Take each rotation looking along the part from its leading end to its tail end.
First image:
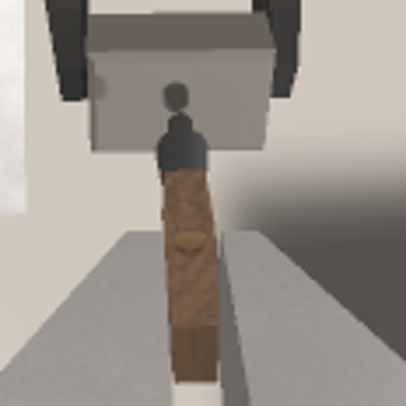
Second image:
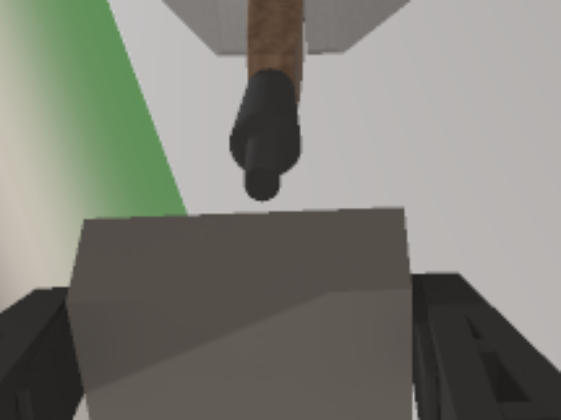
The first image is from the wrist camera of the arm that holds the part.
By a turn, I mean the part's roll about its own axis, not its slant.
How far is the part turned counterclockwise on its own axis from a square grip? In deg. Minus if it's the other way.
-4
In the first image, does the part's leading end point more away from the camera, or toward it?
away
